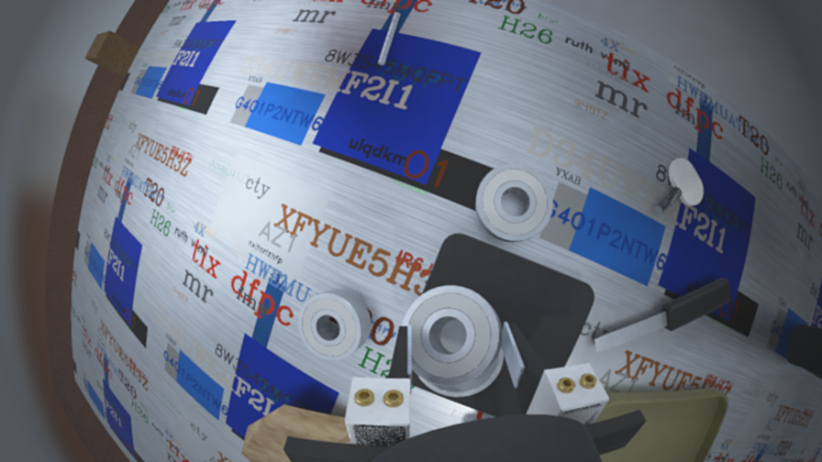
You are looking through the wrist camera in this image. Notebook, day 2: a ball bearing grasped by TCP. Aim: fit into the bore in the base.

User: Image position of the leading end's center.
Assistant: (457, 336)

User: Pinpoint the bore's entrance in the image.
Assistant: (457, 356)

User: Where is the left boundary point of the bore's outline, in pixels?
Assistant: (417, 351)

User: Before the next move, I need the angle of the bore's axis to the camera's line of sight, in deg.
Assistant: 19 degrees

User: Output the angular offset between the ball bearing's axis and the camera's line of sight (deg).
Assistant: 12 degrees

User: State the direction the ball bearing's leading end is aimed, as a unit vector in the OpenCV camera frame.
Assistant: [0.35, 0.34, 0.87]

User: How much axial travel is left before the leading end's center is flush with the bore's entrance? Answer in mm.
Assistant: 14.8 mm

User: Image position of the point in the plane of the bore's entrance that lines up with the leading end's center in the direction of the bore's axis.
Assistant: (458, 329)

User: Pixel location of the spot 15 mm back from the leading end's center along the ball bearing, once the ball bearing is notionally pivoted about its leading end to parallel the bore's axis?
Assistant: (455, 345)

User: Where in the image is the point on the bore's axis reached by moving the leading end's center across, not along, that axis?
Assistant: (456, 365)

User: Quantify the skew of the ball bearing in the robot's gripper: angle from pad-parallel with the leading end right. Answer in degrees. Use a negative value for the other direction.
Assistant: 21

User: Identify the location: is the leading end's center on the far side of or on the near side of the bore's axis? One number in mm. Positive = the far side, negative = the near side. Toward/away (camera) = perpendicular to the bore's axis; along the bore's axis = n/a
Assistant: -15.5

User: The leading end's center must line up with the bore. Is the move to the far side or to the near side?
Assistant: Far side

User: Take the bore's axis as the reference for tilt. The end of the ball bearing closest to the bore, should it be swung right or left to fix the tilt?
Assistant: It should be swung left.

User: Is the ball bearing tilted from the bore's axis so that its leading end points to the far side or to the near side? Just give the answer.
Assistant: Far side

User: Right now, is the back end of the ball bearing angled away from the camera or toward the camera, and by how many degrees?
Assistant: Toward the camera, 16 degrees
